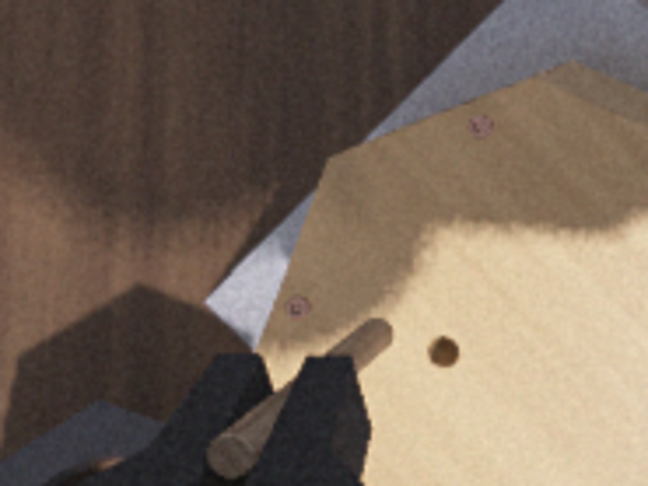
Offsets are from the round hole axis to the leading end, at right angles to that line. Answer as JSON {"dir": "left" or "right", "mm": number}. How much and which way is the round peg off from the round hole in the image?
{"dir": "left", "mm": 3.0}
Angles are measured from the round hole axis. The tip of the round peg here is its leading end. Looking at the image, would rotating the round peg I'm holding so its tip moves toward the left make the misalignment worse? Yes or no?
Yes
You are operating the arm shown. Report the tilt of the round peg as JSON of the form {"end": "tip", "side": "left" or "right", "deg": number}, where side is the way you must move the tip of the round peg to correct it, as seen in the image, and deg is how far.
{"end": "tip", "side": "right", "deg": 4}
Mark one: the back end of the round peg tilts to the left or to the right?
right
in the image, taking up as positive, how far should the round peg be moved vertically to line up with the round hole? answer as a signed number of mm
-10.4 mm
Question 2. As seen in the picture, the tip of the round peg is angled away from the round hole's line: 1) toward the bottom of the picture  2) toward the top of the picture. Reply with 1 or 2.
1
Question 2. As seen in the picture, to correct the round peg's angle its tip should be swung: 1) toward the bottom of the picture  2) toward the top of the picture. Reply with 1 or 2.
2
